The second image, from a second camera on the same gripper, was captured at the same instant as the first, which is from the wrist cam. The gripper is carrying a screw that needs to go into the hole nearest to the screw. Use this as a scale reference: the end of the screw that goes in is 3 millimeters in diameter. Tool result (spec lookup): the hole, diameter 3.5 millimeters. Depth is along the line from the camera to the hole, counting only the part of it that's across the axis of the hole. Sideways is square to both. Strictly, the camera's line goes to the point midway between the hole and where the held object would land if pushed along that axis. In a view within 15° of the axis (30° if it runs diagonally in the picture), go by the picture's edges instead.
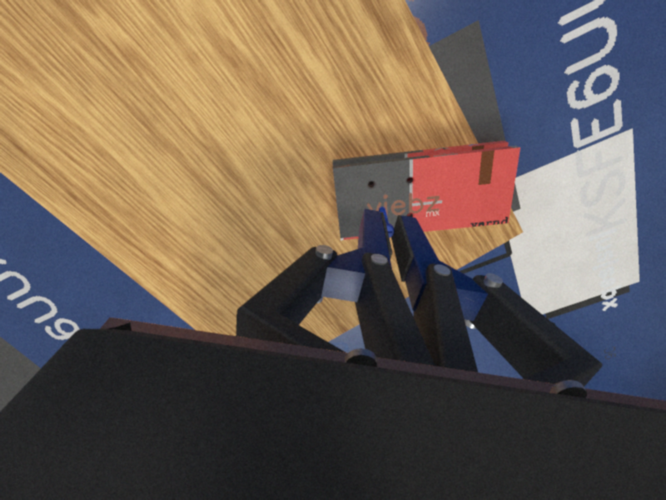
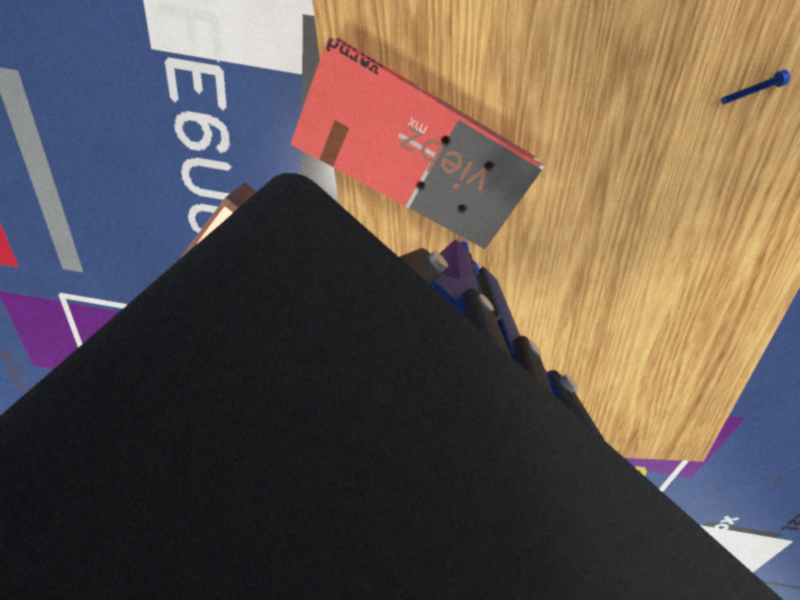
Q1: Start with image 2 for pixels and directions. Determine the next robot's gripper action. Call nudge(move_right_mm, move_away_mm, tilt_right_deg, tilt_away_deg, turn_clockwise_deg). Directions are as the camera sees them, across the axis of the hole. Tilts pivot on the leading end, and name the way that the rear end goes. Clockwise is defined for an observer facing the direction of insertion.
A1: nudge(0.8, -0.2, -4, 0, 0)

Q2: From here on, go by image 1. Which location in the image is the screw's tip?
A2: [381, 209]

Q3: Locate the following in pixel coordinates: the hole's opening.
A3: [371, 184]

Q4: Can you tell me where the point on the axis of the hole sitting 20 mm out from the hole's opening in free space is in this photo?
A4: [376, 197]

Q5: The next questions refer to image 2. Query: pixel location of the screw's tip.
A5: [463, 244]

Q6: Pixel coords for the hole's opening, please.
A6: [461, 208]

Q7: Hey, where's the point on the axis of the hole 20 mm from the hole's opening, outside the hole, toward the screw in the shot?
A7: [463, 226]

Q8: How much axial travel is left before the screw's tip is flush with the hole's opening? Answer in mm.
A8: 36.7 mm

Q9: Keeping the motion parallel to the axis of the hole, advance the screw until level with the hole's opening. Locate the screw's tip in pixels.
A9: [460, 209]

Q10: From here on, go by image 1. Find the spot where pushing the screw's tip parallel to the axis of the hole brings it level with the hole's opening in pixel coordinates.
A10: [372, 183]

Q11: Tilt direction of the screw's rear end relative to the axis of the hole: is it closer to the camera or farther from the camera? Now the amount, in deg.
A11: Can't tell exactly from this view: probably between 46 degrees closer and 14 degrees farther. I'd look again from closer, or from another side.

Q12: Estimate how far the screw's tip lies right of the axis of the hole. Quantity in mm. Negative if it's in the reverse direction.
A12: 0.6
